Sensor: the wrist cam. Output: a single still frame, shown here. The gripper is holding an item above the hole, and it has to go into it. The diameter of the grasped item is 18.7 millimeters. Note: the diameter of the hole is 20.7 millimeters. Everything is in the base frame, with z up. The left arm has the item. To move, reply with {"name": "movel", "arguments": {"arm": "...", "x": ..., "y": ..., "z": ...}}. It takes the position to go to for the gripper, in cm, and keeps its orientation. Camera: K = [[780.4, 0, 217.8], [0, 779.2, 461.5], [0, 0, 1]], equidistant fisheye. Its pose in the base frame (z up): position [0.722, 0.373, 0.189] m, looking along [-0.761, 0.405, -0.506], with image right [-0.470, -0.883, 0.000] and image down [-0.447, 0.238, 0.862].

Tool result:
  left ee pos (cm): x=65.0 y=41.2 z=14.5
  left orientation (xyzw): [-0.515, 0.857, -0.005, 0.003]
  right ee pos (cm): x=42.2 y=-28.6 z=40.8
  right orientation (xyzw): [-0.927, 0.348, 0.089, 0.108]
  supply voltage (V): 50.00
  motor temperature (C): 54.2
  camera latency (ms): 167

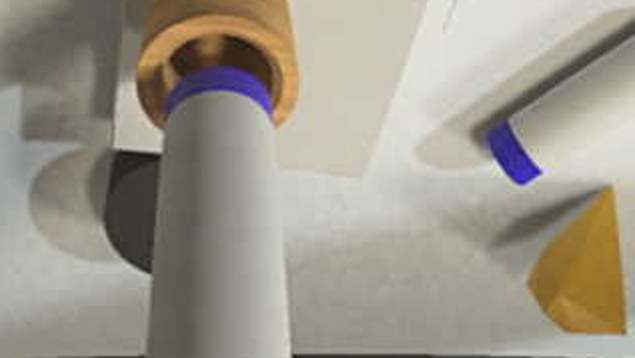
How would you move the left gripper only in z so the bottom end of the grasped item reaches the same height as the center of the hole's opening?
{"name": "movel", "arguments": {"arm": "left", "x": 65.0, "y": 41.2, "z": 13.9}}

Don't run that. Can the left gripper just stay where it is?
{"name": "movel", "arguments": {"arm": "left", "x": 65.0, "y": 41.2, "z": 14.5}}
